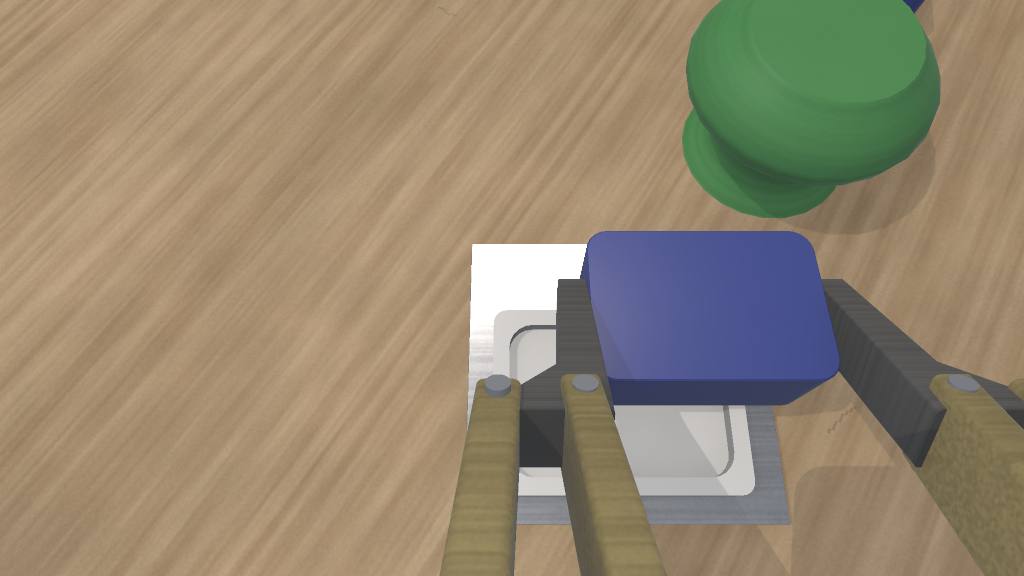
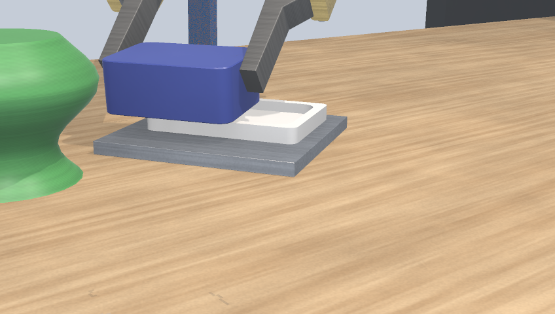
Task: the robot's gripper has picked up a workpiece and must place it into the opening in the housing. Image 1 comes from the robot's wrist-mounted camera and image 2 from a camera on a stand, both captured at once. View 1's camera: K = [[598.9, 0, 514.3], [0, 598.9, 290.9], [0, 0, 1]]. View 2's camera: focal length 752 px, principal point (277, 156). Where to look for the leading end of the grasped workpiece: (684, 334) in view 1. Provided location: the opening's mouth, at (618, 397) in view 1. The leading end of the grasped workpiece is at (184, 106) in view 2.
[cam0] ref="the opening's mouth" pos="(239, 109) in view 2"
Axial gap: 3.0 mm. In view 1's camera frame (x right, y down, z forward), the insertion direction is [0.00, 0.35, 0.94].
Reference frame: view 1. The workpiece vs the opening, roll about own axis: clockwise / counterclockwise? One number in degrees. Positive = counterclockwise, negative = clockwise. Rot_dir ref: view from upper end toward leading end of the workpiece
0
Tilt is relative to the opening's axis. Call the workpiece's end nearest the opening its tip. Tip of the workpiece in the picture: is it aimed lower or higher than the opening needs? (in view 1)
lower
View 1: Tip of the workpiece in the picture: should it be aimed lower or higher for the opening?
higher
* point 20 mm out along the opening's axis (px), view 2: (239, 61)
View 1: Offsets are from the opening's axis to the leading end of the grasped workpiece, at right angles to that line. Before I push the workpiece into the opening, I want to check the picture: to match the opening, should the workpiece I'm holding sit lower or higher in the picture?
lower
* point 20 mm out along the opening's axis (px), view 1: (632, 381)
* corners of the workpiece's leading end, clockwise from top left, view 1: (576, 270), (775, 270), (802, 405), (583, 405)
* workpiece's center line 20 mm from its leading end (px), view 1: (706, 304)
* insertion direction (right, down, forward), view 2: [-0.01, 0.96, 0.28]
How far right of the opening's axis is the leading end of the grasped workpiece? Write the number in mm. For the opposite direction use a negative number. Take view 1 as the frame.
17.8
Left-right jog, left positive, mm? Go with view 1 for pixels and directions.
17.8 mm
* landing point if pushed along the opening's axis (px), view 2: (184, 113)
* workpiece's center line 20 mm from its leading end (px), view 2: (181, 58)
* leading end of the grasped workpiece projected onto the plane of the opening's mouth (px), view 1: (681, 337)
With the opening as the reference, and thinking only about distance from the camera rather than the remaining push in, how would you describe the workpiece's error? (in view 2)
Closer to the camera than the target
